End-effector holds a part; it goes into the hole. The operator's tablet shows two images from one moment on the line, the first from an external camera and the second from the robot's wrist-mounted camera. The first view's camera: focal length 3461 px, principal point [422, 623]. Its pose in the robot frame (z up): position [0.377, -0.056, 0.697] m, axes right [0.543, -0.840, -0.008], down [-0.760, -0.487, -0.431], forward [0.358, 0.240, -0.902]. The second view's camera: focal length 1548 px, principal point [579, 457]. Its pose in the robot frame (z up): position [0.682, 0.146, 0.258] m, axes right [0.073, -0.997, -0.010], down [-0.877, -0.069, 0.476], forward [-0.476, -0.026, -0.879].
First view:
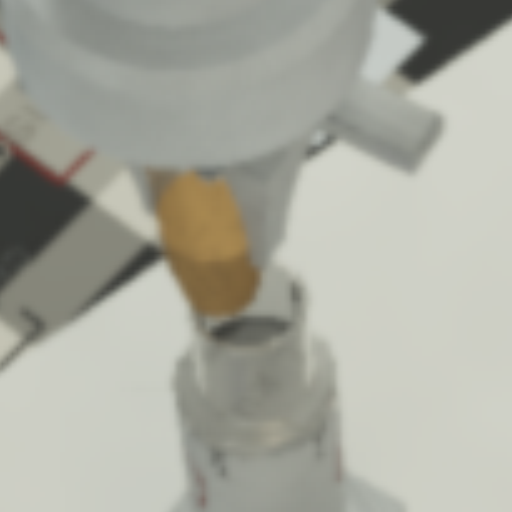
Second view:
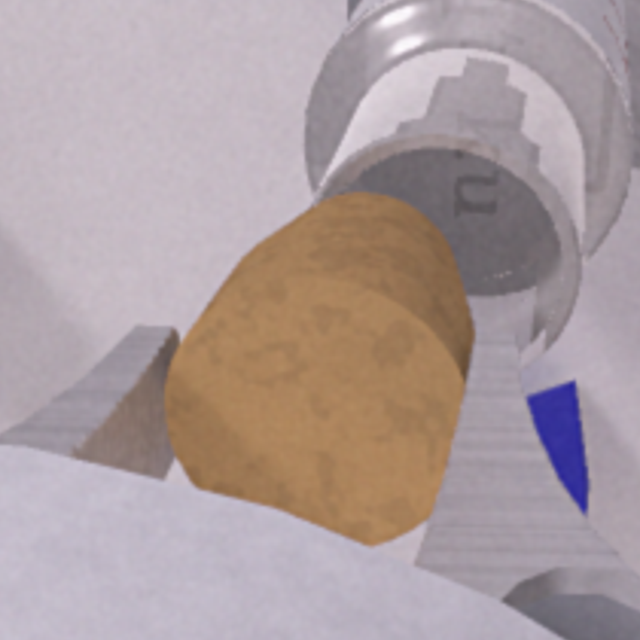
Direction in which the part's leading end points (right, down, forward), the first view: [0.01, 0.43, 0.90]
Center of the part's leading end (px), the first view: [220, 284]
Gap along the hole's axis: 2 mm
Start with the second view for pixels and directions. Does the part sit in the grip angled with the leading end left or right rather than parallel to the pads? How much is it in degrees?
0 degrees
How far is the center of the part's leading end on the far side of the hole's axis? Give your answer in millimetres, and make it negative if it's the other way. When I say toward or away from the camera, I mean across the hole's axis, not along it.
+2
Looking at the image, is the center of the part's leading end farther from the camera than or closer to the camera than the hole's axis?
Farther
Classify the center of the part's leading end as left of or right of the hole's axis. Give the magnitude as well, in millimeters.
Left, 5 mm
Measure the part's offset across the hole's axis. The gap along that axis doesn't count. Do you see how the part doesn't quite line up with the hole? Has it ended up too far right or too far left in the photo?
It's ended up too far left.
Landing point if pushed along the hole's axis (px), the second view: [371, 270]
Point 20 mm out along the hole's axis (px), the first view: [241, 244]
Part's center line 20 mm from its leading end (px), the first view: [213, 226]
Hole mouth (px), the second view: [441, 267]
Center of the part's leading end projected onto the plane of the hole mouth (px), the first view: [220, 290]
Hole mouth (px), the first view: [247, 301]
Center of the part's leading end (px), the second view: [367, 279]
